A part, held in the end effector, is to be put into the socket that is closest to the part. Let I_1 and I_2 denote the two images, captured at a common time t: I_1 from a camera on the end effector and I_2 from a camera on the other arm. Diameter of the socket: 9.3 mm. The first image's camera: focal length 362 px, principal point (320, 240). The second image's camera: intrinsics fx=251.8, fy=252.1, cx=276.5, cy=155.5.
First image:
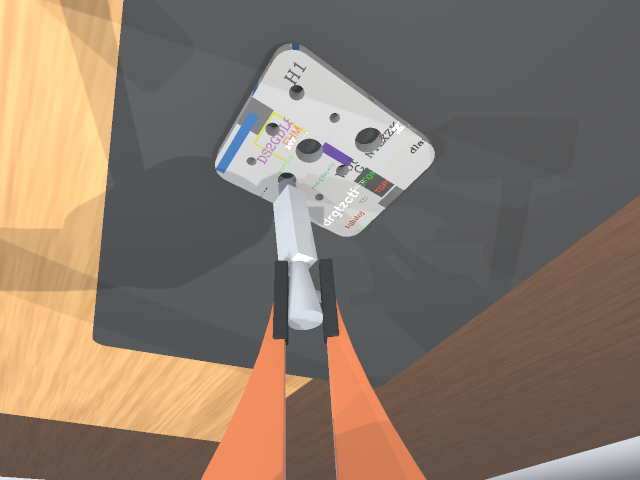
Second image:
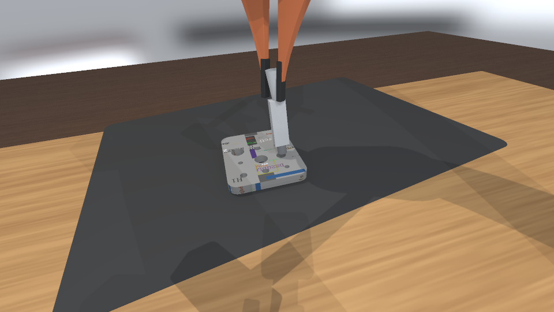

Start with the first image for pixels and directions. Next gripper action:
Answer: Swing the part's tail end 6° left, pivoting on its tip. Move the part 1.8 mm towards the camera. Then slide it straight in.
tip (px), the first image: (287, 185)
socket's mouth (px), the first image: (287, 180)
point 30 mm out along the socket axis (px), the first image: (286, 219)
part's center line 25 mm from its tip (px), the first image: (291, 219)
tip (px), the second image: (282, 152)
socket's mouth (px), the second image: (281, 155)
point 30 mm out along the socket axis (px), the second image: (279, 127)
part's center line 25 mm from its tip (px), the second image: (279, 128)
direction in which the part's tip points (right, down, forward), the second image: [0.11, 0.87, 0.48]
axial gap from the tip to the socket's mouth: 2.3 mm
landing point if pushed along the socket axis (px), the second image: (282, 154)
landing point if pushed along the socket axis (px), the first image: (287, 183)
